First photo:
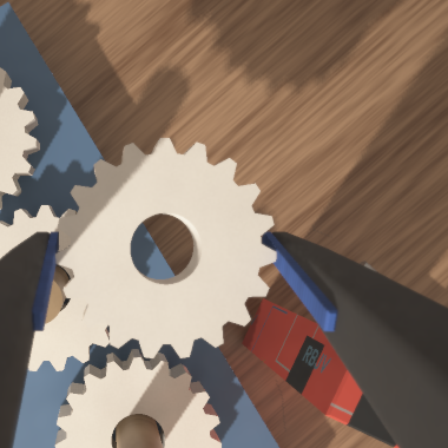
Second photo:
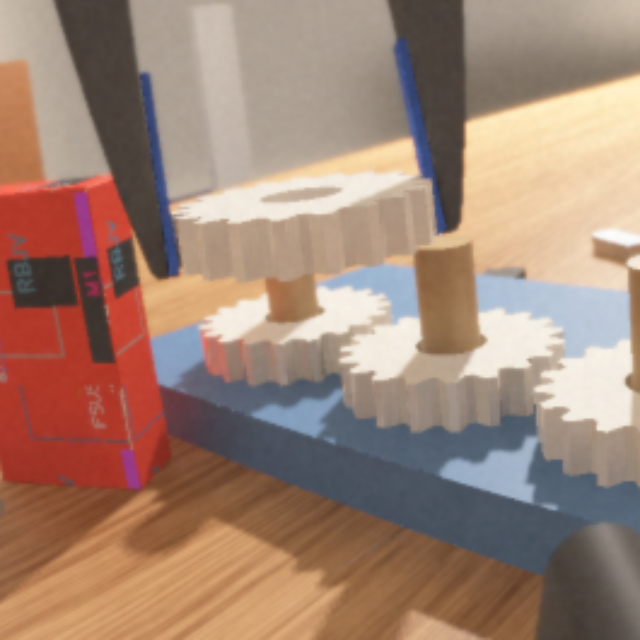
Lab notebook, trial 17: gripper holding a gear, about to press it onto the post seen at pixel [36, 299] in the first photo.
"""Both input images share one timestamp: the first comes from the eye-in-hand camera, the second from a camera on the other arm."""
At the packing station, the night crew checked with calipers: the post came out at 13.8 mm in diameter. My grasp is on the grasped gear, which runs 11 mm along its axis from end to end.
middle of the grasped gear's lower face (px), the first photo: (160, 246)
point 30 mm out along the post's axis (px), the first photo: (20, 320)
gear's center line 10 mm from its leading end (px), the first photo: (165, 248)
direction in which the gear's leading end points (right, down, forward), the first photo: [0.00, 0.00, 1.00]
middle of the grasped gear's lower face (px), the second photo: (307, 248)
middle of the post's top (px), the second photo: (441, 242)
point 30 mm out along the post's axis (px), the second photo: (427, 109)
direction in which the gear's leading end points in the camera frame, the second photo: [0.13, 0.98, 0.16]
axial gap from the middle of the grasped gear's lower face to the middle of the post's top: 7 mm
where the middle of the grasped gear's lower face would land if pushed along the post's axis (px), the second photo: (311, 279)
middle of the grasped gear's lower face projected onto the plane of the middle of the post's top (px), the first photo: (157, 245)
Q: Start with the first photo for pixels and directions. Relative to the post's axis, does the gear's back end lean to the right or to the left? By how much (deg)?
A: 0°
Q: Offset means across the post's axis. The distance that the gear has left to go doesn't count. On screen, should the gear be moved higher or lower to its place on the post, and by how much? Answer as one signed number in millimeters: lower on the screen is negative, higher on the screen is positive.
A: -15 mm
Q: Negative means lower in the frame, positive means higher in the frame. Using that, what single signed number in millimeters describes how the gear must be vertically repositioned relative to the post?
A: -15 mm
